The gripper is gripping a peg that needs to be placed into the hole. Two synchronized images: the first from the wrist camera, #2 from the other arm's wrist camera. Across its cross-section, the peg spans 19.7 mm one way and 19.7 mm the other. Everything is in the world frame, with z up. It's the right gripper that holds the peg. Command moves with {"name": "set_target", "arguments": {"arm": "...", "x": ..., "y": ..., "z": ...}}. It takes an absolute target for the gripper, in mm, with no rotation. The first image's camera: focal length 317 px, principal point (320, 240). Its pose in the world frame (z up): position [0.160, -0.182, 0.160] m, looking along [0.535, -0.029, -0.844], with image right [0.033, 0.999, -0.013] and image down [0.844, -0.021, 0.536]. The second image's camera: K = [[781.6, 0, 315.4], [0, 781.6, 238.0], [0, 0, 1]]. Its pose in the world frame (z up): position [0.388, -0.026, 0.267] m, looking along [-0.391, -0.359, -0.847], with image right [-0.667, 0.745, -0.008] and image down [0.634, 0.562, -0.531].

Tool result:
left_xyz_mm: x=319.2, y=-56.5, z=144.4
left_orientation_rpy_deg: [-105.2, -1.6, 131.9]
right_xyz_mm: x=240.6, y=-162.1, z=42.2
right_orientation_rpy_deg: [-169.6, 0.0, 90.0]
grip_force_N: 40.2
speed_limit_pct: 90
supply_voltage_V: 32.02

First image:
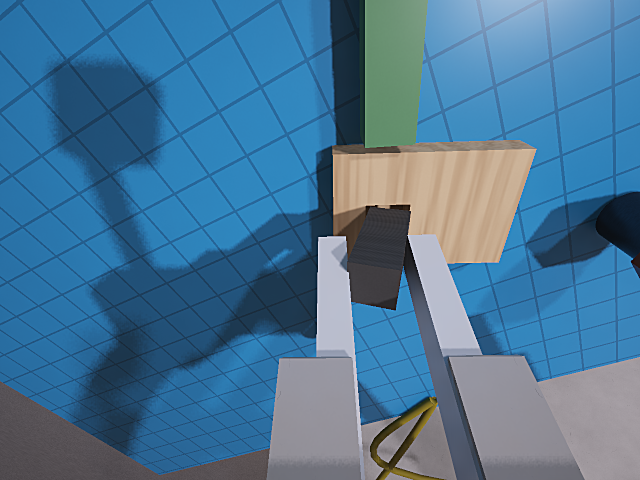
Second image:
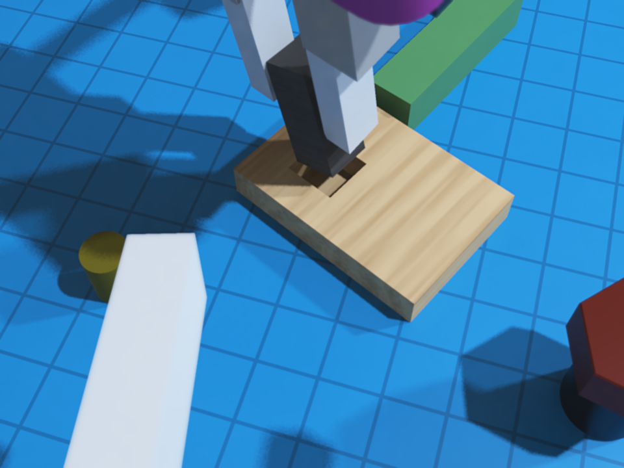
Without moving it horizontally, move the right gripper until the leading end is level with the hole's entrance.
{"name": "set_target", "arguments": {"arm": "right", "x": 240.6, "y": -162.1, "z": 36.7}}
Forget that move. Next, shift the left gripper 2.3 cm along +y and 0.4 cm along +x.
{"name": "set_target", "arguments": {"arm": "left", "x": 323.2, "y": -33.5, "z": 144.4}}
